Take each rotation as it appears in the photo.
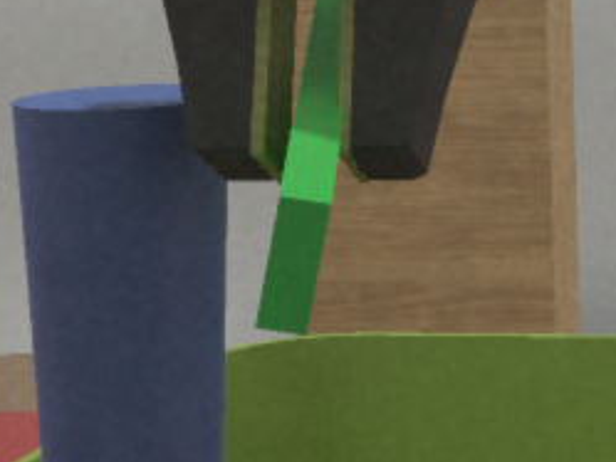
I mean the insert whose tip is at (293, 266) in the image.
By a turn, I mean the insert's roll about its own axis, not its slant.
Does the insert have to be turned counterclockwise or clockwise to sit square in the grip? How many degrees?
13° counterclockwise

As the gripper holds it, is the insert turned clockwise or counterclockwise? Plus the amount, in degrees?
13° clockwise
